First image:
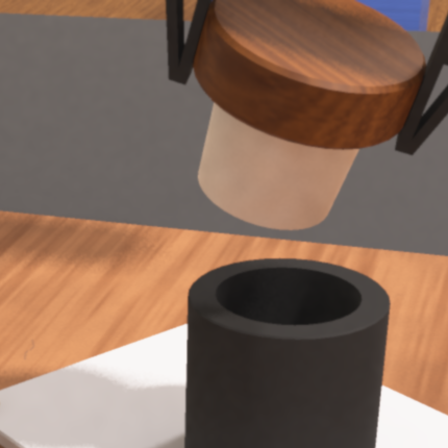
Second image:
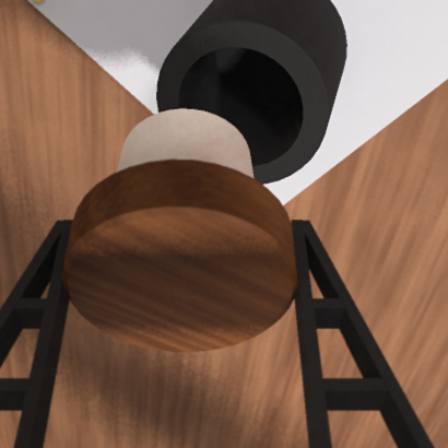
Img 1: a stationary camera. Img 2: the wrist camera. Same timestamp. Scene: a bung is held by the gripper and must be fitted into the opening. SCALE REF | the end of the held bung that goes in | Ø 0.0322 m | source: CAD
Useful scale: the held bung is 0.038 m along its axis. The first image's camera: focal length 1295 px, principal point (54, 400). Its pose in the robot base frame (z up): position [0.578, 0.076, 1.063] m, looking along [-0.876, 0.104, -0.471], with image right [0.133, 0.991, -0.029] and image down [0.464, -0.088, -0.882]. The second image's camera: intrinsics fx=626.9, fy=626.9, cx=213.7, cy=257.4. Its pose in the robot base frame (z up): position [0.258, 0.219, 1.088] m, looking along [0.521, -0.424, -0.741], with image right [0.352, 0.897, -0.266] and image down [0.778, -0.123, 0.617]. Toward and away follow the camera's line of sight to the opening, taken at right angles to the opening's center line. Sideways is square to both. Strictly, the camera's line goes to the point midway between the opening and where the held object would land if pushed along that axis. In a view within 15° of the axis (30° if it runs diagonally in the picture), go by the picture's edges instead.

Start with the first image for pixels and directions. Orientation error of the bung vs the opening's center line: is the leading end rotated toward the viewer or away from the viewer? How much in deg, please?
12° away
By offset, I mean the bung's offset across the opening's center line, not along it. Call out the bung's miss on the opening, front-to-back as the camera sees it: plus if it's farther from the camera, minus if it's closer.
-1.2 mm
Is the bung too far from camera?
No
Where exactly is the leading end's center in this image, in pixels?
(263, 190)
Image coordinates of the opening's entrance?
(288, 294)
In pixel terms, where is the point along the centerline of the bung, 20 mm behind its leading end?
(291, 110)
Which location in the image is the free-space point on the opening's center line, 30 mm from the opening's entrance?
(295, 168)
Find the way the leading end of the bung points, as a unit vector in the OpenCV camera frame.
[-0.18, 0.73, 0.66]
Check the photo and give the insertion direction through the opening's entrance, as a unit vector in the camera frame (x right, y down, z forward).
[0.03, 0.88, 0.47]
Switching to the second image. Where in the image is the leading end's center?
(186, 161)
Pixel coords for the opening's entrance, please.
(239, 110)
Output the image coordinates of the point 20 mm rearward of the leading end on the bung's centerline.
(183, 224)
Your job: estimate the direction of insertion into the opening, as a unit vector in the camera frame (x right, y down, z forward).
[0.27, -0.62, 0.74]
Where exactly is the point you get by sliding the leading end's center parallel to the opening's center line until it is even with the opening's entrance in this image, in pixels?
(215, 113)
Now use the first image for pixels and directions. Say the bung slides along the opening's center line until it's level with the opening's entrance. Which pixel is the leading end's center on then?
(258, 295)
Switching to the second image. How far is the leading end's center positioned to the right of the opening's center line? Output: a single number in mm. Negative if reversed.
-5.1
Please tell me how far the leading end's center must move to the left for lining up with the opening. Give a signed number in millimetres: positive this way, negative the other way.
-5.1
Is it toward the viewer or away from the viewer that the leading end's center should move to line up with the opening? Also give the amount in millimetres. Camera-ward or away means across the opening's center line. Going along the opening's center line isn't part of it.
4.3 mm toward
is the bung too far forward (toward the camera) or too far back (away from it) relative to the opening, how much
too far back, 4.3 mm
